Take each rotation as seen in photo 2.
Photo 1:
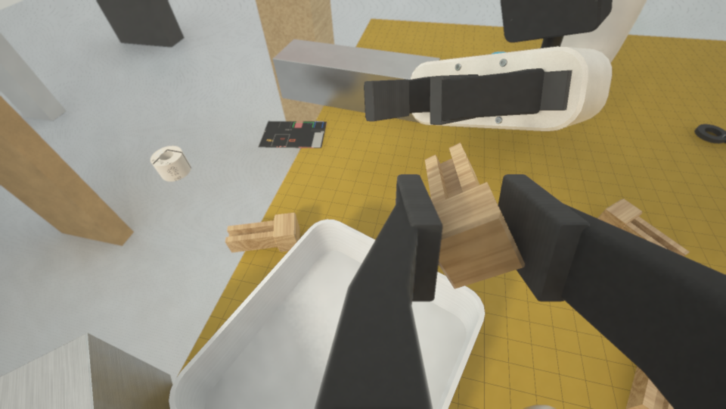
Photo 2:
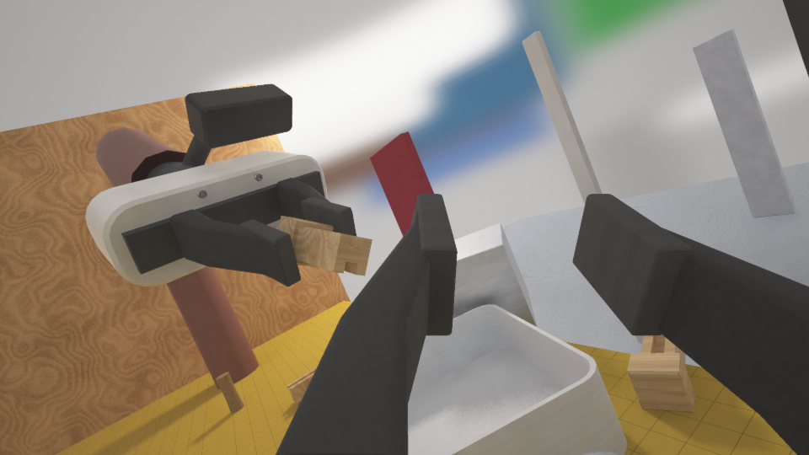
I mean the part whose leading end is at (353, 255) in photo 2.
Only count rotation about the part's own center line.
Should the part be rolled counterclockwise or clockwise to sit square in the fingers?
Counterclockwise
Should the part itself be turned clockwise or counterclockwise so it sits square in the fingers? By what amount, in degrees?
Counterclockwise, 32°
